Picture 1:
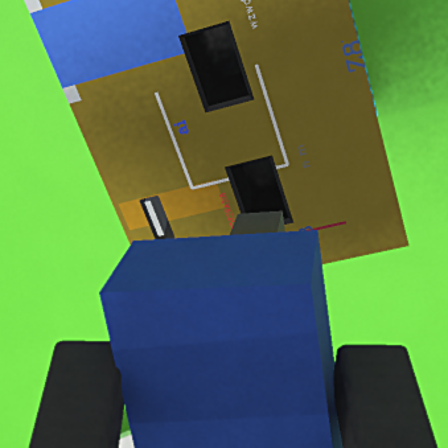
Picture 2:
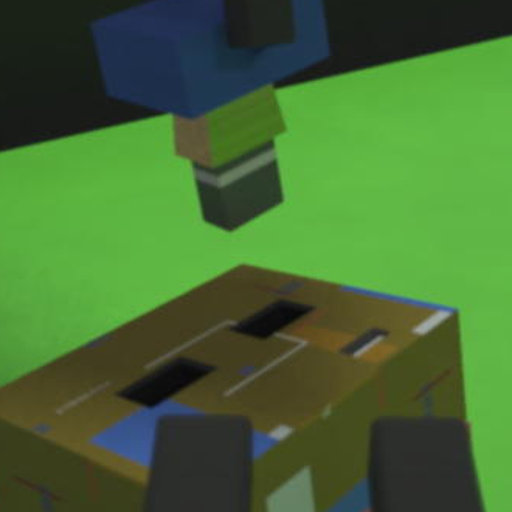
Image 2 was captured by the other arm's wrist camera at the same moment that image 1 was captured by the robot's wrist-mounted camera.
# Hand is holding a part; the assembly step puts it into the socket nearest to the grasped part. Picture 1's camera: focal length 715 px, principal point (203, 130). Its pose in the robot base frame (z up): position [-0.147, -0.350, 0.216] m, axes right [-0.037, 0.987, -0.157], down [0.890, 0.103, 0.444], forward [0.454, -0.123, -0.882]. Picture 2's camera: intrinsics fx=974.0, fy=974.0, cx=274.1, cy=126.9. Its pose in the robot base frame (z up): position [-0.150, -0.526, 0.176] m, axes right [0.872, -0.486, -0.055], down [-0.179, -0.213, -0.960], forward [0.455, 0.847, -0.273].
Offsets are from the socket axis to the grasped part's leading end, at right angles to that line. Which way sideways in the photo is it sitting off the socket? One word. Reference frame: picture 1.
right
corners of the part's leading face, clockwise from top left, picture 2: (205, 222), (257, 193), (282, 202), (230, 232)

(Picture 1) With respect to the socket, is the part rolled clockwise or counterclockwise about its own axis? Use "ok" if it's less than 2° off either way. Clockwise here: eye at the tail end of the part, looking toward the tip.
clockwise
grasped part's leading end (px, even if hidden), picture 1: (265, 247)
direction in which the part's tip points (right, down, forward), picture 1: [0.20, -0.31, 0.93]
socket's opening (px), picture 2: (272, 318)
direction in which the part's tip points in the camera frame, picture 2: [0.15, 0.91, 0.38]

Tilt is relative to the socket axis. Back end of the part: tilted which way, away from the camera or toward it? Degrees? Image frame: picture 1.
Toward the camera, 7°

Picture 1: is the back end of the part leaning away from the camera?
no
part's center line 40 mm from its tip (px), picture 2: (211, 32)
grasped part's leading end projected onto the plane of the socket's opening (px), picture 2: (258, 320)

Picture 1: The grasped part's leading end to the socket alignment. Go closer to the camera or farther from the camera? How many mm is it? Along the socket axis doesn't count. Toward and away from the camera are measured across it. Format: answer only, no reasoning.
farther, 2.8 mm
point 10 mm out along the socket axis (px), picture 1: (259, 219)
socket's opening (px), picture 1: (259, 195)
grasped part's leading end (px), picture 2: (244, 212)

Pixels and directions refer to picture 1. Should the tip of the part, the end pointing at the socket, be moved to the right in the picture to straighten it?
No

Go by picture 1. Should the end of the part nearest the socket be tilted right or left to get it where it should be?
left
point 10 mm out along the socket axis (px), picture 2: (267, 275)

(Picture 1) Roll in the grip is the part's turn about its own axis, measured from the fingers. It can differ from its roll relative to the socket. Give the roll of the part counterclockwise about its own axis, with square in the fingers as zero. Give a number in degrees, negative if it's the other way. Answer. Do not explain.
10
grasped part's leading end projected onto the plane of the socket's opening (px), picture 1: (266, 184)
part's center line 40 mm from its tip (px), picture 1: (230, 379)
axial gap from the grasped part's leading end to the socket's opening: 24.6 mm

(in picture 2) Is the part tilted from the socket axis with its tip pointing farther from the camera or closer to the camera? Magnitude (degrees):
farther, 10°

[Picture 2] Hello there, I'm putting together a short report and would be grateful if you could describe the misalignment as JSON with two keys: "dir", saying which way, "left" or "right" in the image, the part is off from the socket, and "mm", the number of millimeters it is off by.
{"dir": "left", "mm": 3.2}
